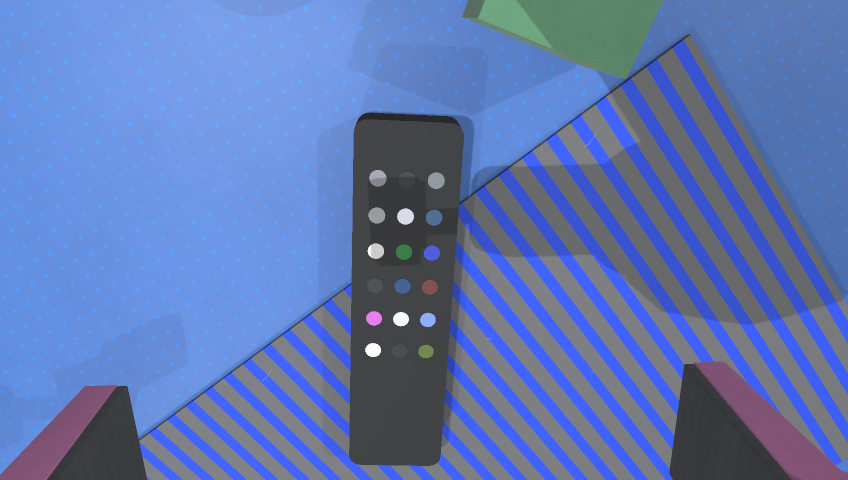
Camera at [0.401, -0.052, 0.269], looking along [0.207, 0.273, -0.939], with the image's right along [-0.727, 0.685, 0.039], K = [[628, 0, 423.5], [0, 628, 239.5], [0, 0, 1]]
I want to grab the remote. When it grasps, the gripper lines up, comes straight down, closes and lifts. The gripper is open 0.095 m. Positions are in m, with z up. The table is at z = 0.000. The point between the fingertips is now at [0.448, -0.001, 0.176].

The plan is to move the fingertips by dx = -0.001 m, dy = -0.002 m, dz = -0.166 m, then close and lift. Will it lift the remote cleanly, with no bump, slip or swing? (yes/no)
yes

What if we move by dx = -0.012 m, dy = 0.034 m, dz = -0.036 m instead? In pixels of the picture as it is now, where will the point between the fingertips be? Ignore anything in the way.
[542, 391]

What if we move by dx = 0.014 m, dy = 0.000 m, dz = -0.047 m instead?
[367, 348]

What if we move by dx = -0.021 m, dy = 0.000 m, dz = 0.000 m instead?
[498, 359]

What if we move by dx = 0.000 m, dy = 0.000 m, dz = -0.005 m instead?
[410, 415]

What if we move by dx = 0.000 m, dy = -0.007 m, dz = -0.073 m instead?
[387, 253]
